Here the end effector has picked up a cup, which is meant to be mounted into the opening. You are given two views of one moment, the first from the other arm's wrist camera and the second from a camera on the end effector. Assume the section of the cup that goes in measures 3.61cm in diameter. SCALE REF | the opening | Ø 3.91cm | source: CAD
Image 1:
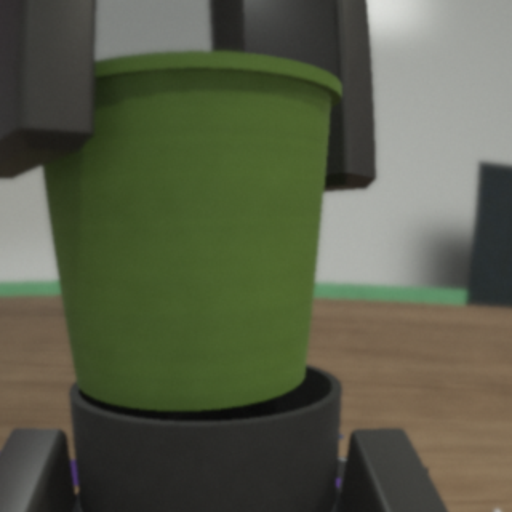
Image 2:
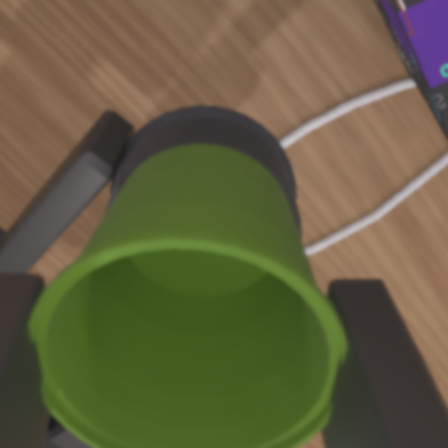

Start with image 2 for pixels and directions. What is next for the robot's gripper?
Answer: Swing the cup's tail end 2° to the right and 2° nearer to the camera, pivoting on its leading end. Shift the cup 3.6 mm further from the camera. Then guide it straight in.
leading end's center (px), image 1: (190, 370)
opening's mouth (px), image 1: (205, 381)
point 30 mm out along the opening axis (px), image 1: (201, 184)
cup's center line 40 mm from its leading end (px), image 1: (183, 113)
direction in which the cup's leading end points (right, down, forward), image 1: [0.02, 0.95, 0.32]
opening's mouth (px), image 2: (202, 239)
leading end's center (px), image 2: (202, 226)
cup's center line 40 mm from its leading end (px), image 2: (186, 362)
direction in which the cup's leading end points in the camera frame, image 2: [0.09, -0.51, 0.86]
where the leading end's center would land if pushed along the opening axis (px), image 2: (202, 224)
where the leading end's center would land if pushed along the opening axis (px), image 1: (190, 377)

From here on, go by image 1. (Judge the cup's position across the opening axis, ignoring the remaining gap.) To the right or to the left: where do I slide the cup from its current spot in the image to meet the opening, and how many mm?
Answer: To the right, 2.3 mm

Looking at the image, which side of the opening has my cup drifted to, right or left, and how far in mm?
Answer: Left, 2.3 mm

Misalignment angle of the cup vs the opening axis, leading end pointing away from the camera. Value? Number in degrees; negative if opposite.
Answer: 3

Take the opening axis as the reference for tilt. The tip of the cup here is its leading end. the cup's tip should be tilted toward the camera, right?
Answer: yes
